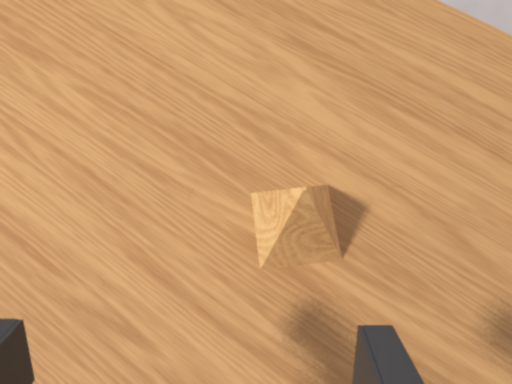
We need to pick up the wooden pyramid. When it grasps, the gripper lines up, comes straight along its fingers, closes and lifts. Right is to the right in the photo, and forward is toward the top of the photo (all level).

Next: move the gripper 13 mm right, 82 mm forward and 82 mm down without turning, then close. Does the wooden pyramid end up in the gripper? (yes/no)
yes

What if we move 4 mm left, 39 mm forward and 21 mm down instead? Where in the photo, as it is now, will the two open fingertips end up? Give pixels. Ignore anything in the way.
(71, 230) and (319, 233)

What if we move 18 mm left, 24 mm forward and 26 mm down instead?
(29, 275) and (278, 279)

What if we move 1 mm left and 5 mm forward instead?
(27, 330) and (348, 336)

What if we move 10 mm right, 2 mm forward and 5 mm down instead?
(78, 342) and (388, 348)

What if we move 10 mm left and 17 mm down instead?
(24, 351) and (307, 356)

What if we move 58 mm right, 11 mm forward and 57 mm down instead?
(252, 322) and (468, 326)
